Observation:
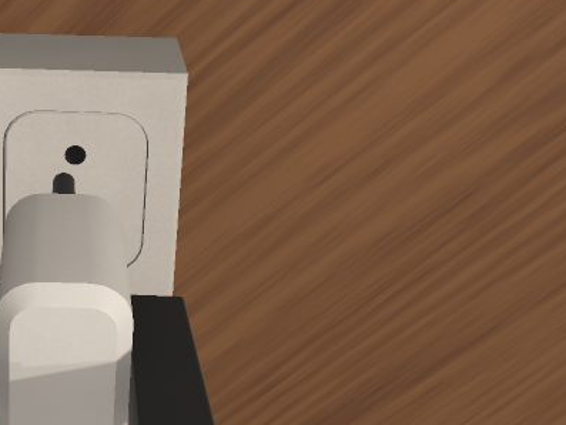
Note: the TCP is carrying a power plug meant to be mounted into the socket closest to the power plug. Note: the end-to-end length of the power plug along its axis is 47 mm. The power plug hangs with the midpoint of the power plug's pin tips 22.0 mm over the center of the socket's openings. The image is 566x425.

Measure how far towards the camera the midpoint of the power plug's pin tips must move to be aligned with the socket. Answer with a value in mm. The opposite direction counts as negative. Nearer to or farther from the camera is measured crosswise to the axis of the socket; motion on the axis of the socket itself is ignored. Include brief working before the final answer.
Tip at [62, 223], socket at [74, 193]
Gap along the axis ≈ 22.0 mm
Pushed straight in, it lands at [64, 172]
Its miss has a component of 20.4 px towards the camera
Scale that way ≈ 4.02 px/mm
Offset = 20.4 / 4.02 = 5.1 mm
=> -5.1
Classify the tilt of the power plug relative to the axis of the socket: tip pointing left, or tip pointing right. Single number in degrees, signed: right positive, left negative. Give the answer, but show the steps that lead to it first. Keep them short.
Tip at [62, 223]
30 mm back along its center line: [62, 317]
If it were straight, that would be at [59, 315]
The difference has a component of 2.7 px right
At about 5.91 px/mm, that's 2.7 / 5.91 = 0.5 mm
Its tail end leans asin(0.5 / 30) = 1° that way, so its tip points left
=> -1
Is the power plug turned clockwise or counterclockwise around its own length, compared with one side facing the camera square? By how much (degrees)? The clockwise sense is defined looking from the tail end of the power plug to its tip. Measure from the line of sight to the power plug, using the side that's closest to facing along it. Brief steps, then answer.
Across its tip, its midline runs from [52, 223] to [73, 224]
Square to the camera, that would run from [52, 223] to [73, 223]
So it's rolled about 1° clockwise
=> 1° clockwise
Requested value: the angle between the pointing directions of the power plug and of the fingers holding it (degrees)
1
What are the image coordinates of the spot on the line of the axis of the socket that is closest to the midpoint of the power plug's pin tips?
[73, 246]
